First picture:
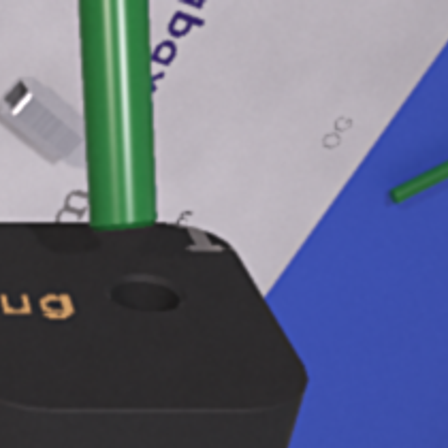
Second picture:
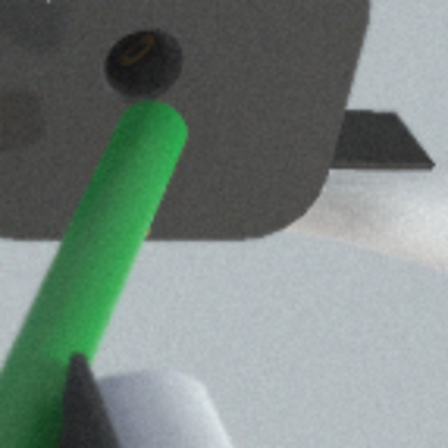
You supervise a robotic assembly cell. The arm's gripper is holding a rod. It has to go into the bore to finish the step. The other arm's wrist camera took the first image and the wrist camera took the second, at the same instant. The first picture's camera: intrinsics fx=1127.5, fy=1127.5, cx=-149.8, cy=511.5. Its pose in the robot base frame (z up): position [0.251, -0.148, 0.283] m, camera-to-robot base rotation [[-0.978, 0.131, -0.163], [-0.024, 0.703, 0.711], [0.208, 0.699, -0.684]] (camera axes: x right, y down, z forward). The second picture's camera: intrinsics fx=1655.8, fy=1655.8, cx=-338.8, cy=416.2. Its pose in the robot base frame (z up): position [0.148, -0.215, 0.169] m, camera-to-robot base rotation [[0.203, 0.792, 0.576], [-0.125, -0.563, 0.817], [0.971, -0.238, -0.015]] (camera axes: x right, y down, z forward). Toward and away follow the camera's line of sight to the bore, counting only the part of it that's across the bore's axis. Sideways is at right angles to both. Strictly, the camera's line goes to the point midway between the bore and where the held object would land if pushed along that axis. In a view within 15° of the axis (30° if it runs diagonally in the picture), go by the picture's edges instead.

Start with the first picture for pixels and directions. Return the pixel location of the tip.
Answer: (123, 228)
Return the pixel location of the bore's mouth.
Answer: (145, 292)
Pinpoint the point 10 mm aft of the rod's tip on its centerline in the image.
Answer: (117, 95)
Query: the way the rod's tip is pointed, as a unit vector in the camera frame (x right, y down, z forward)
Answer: [0.10, 0.97, 0.23]
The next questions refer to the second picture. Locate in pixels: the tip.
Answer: (153, 128)
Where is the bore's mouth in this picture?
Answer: (141, 66)
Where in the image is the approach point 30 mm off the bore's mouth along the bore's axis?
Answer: (253, 256)
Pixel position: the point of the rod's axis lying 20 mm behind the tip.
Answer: (90, 268)
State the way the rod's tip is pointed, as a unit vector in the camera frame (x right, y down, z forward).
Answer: [0.42, -0.61, 0.67]
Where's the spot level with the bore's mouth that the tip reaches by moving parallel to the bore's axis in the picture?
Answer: (135, 97)
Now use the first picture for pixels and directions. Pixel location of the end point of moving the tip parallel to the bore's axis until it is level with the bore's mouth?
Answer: (113, 292)
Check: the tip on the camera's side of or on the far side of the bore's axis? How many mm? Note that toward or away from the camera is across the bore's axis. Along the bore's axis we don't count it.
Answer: 0.7 mm to the camera's side
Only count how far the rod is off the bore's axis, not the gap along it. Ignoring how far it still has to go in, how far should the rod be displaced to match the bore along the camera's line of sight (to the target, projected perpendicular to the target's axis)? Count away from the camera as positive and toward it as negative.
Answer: +0.7 mm
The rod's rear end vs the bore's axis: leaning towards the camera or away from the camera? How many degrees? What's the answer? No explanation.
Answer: 23° away
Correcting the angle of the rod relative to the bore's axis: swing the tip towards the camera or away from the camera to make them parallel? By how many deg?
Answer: 23° away
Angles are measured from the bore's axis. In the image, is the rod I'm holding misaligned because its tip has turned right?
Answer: Yes
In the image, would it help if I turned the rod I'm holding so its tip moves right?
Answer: No
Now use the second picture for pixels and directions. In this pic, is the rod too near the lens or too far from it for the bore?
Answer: Too far
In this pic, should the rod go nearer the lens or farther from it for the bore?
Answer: Nearer
